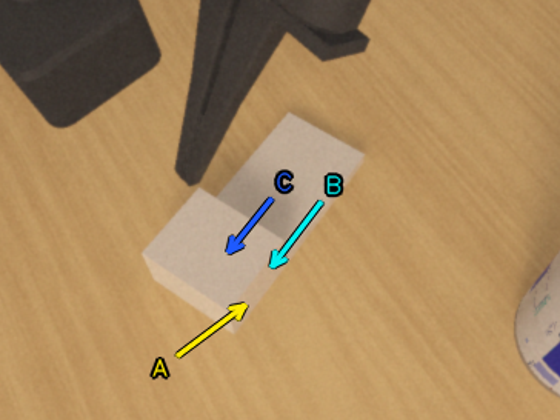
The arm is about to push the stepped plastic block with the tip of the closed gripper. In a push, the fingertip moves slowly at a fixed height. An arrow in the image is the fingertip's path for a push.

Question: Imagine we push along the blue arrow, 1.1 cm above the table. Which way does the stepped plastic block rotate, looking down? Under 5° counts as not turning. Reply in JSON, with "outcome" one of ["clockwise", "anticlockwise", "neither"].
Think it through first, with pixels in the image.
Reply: The push goes from (270, 199) to (229, 251).
In the image, it goes mostly down.
The center of mass is at (240, 235).
The push's line passes through the center of mass.
Pushing down, through the center of mass, slides it with almost no turn.
Answer: {"outcome": "neither"}
